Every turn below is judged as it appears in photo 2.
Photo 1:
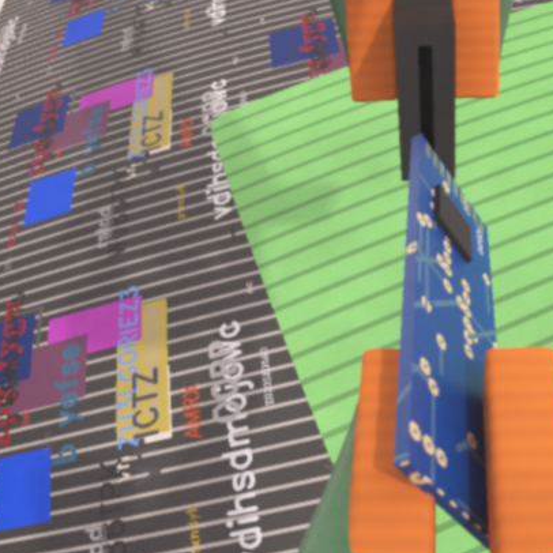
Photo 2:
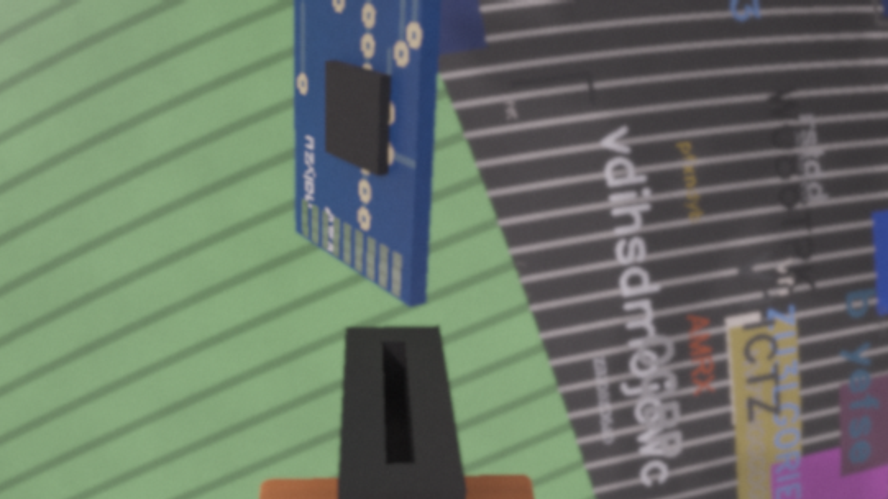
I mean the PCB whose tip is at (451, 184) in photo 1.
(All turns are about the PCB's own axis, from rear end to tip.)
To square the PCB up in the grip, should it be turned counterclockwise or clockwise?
Clockwise
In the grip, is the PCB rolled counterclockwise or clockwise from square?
Counterclockwise
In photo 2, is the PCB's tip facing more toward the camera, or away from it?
Away
